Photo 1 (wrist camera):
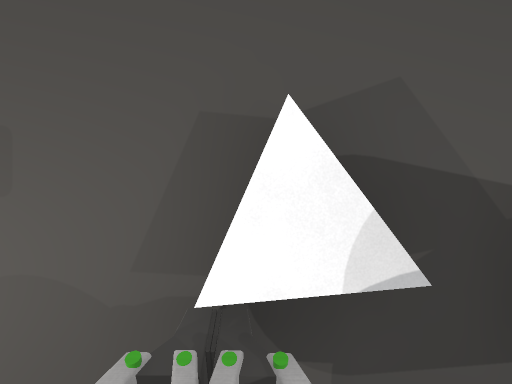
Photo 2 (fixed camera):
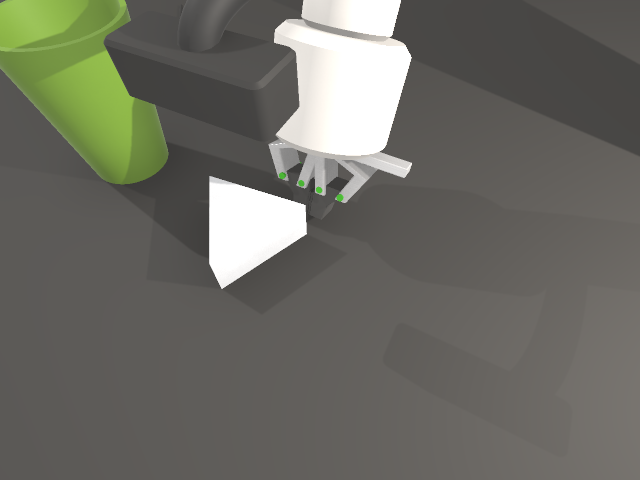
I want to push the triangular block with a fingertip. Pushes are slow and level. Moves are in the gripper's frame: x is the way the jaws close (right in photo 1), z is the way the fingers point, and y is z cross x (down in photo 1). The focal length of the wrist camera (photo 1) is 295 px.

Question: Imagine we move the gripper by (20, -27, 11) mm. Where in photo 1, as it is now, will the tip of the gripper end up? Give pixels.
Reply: (272, 252)

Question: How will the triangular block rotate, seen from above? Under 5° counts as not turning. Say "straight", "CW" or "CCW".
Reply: CW

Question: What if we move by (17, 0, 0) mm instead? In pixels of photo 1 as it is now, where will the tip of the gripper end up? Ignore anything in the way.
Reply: (264, 327)
